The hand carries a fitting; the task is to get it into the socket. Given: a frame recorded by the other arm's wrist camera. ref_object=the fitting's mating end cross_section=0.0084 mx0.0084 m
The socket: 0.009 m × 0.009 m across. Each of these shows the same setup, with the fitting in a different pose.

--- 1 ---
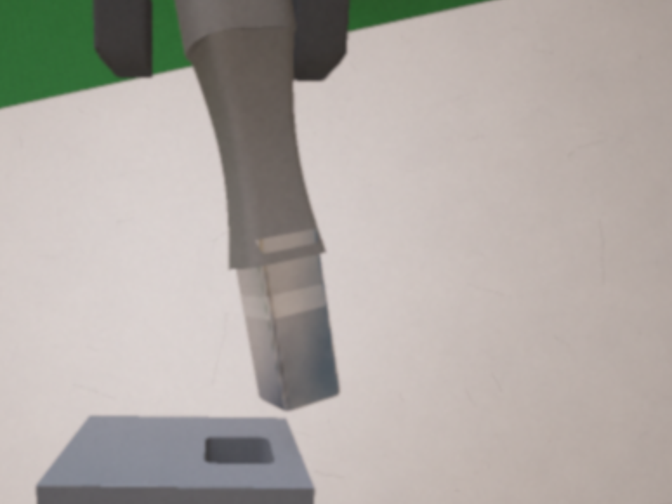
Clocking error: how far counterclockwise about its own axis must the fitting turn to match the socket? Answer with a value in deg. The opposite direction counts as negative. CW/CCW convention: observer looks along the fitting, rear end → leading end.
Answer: -21
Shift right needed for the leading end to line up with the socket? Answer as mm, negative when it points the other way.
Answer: -8
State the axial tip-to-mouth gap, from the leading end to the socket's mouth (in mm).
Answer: 7 mm

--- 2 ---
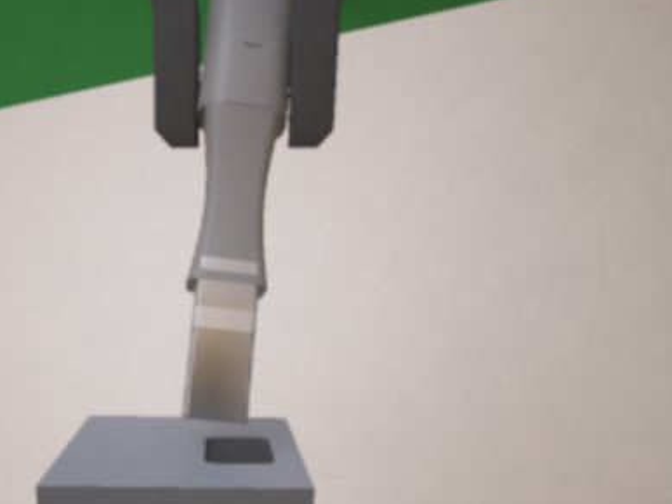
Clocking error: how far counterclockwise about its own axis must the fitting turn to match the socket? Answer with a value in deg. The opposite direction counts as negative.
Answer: -4
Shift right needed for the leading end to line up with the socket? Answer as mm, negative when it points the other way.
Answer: 3
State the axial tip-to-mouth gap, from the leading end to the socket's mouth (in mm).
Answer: 4 mm
